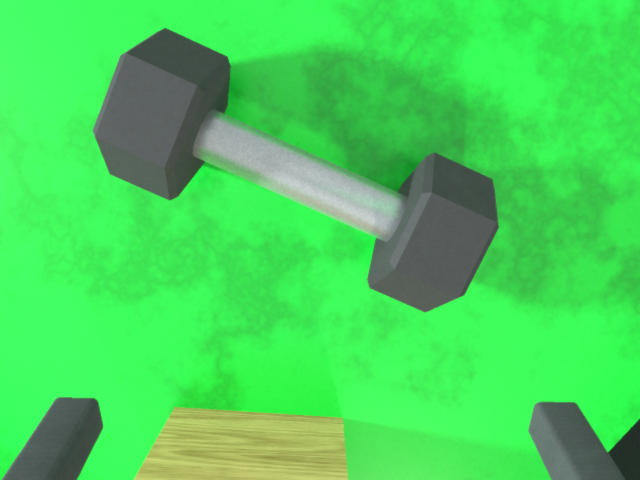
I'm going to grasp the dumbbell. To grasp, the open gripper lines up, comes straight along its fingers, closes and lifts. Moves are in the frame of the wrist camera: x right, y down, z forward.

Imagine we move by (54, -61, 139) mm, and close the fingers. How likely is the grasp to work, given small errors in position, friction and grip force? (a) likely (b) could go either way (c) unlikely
c

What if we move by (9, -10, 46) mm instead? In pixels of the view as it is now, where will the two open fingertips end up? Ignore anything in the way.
(204, 320) and (494, 323)

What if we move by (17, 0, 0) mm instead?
(195, 412) and (623, 416)

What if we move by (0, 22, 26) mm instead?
(148, 470) and (485, 473)
